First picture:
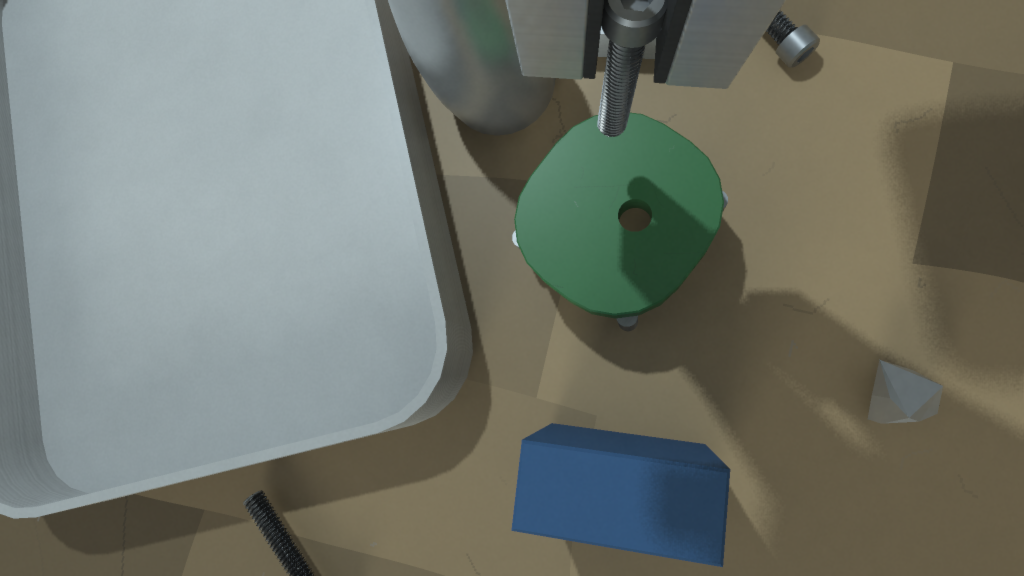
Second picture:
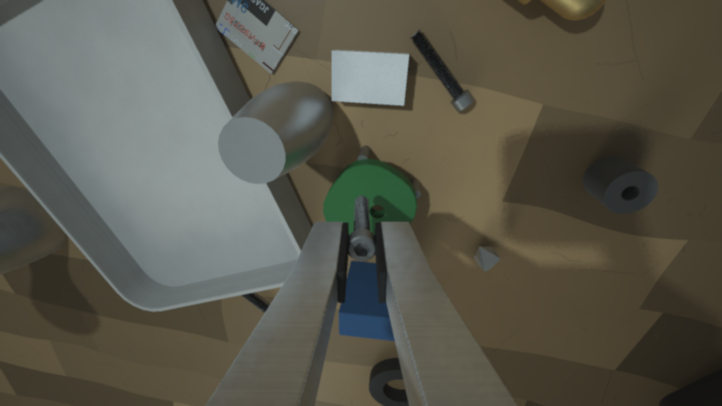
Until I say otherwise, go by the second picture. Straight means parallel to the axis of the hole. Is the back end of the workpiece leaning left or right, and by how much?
Right, 6°
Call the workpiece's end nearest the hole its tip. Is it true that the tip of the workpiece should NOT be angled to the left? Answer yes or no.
yes
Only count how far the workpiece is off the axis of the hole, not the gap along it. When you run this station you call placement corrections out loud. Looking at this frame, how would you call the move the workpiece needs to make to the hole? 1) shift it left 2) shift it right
2
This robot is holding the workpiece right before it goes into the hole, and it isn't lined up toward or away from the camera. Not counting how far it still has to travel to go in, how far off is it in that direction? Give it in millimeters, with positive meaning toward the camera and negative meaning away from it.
+13.1 mm
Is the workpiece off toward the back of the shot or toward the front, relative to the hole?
Toward the front
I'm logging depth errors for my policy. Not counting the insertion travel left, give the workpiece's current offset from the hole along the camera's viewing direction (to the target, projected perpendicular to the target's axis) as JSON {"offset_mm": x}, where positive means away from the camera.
{"offset_mm": -13.1}
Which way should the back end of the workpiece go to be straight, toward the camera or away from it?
Away from the camera, by 6°.
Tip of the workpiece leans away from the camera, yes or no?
Yes
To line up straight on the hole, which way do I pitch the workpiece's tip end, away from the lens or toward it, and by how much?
Toward the lens, 6°
